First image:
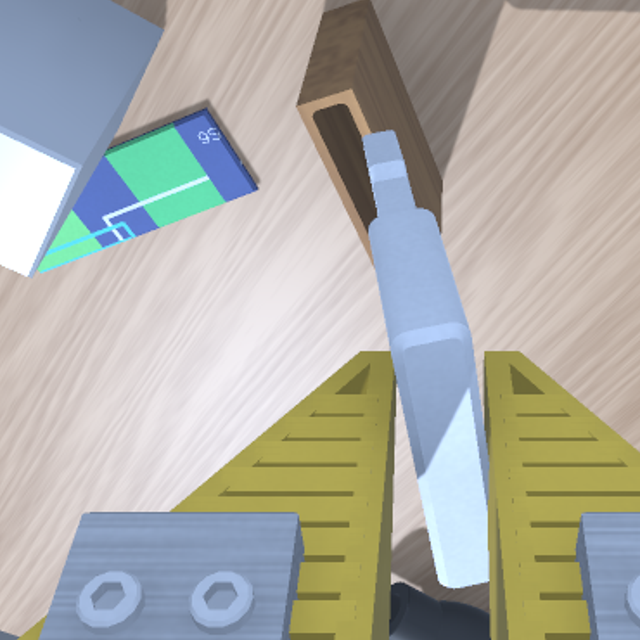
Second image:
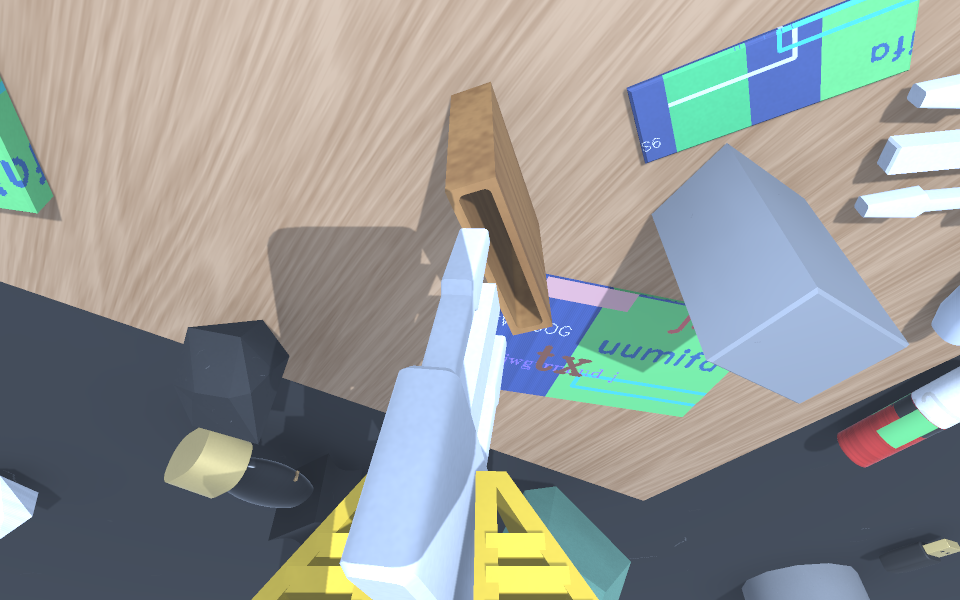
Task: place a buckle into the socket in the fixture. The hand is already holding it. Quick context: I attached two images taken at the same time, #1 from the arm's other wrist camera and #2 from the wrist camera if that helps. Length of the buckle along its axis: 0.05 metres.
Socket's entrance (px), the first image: (373, 205)
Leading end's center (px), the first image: (395, 226)
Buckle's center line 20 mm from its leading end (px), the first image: (414, 306)
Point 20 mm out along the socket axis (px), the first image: (362, 288)
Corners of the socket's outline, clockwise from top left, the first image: (309, 112), (345, 101), (428, 286), (396, 294)
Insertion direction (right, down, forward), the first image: [0.01, -0.63, 0.78]
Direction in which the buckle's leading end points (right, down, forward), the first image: [-0.16, -0.57, 0.81]
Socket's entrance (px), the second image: (505, 267)
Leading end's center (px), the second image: (485, 294)
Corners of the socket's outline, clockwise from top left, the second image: (457, 197), (489, 187), (543, 323), (517, 329)
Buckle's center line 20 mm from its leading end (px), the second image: (464, 394)
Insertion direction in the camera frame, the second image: [-0.01, -0.73, 0.69]
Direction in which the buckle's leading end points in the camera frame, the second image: [0.16, -0.76, 0.63]
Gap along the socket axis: 6.1 mm
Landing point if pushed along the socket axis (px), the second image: (485, 269)
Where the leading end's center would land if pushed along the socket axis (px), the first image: (397, 203)
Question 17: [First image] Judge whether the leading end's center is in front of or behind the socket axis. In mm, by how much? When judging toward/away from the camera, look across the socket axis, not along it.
0.9 mm in front
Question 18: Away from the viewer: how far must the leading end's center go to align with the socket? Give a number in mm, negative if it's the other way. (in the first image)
0.9
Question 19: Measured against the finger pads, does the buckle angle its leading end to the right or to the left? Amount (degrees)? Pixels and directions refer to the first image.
9° left
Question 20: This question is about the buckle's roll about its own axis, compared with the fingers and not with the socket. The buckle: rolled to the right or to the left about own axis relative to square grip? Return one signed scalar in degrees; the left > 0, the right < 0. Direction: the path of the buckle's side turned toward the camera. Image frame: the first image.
7
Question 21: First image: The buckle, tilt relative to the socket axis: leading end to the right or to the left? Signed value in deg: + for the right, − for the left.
-9
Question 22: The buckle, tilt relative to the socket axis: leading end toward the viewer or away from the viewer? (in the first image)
Away
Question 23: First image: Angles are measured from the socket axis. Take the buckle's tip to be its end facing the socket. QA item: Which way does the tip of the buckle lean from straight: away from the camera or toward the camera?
The tip leans 5° away from the camera.
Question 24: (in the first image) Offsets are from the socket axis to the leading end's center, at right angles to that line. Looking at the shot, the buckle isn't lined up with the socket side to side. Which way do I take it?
Left
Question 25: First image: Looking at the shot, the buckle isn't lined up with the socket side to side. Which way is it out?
Right
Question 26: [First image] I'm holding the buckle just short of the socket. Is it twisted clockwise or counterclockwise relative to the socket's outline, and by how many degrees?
Clockwise, 12 degrees.
